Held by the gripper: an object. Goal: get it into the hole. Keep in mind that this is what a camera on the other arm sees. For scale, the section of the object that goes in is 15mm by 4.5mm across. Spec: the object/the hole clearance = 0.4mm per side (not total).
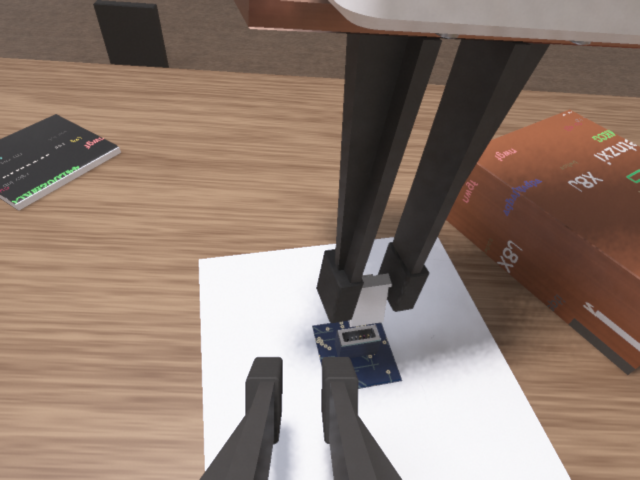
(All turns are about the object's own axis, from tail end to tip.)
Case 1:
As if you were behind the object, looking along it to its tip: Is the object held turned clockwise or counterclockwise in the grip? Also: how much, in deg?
clockwise, 9 degrees
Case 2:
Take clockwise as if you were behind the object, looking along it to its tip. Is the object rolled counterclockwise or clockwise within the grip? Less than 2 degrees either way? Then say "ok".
clockwise
